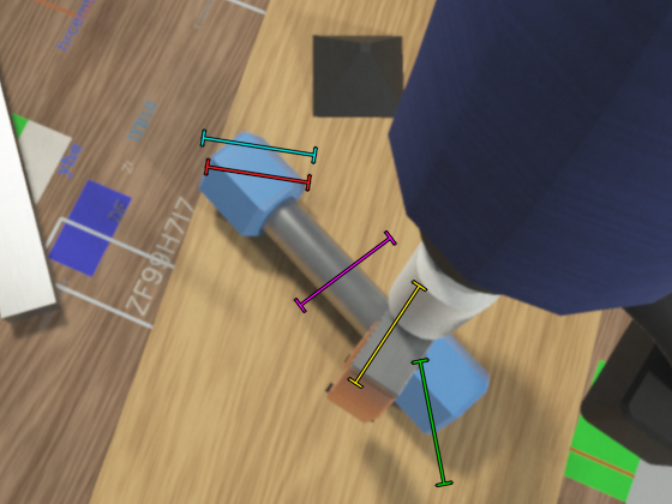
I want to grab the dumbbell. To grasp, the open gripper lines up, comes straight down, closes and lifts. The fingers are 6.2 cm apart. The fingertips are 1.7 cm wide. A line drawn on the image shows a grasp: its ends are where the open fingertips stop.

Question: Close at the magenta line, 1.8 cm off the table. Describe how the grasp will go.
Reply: It's held firmly, and lifts cleanly.
